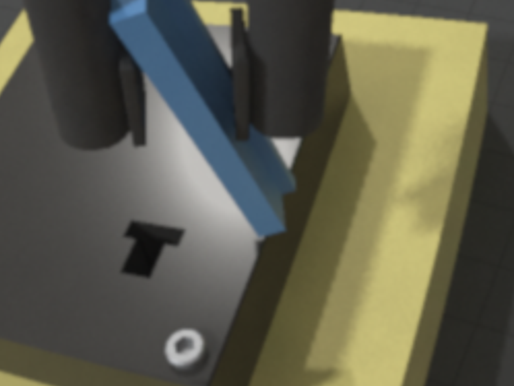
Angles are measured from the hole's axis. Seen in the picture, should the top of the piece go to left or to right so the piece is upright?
right
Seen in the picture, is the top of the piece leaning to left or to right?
left
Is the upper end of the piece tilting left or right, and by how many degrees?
Left, 10 degrees
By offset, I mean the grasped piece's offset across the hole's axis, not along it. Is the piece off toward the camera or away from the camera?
toward the camera
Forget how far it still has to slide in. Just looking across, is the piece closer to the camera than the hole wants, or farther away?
closer
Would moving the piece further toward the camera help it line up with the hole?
No
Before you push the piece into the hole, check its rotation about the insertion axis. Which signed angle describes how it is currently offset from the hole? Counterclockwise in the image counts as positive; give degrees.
+22°
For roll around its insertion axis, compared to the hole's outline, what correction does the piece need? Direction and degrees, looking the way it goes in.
Clockwise 22°
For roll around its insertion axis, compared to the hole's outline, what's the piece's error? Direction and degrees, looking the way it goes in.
Counterclockwise 22°
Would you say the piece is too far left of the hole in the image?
No
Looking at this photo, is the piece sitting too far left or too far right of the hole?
It's sitting too far right.
